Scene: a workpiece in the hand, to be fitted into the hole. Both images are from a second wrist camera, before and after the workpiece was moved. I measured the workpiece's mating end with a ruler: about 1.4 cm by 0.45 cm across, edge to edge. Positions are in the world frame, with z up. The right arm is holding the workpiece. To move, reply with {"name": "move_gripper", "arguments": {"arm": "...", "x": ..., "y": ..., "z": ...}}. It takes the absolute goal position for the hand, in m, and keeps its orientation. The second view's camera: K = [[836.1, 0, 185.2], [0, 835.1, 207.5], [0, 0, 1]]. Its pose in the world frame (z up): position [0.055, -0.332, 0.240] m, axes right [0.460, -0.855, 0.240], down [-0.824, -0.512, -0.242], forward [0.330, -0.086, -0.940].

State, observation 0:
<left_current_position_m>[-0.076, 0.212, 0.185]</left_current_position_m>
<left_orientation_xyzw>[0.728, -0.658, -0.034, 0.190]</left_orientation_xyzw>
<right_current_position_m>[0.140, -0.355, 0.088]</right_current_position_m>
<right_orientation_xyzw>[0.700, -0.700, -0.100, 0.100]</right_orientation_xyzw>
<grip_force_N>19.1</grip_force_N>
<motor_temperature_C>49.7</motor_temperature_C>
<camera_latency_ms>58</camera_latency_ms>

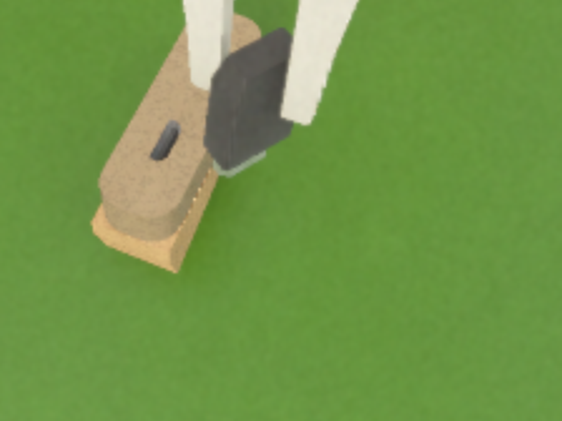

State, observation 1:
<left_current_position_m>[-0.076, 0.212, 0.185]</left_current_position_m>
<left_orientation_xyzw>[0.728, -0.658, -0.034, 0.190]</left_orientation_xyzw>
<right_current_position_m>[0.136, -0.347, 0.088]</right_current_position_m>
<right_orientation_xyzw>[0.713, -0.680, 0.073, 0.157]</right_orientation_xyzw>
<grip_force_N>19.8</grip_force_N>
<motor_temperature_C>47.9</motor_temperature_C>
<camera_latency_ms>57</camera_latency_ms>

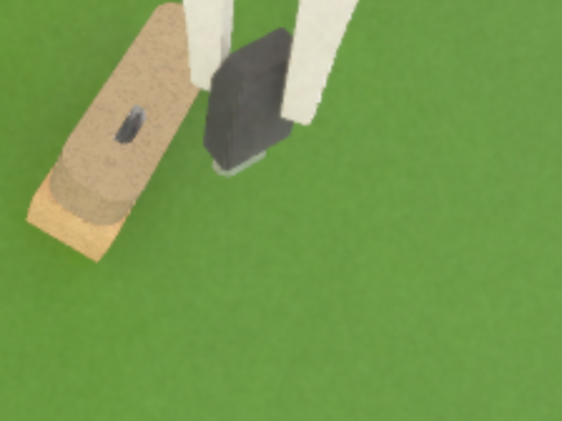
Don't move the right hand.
{"name": "move_gripper", "arguments": {"arm": "right", "x": 0.136, "y": -0.347, "z": 0.088}}
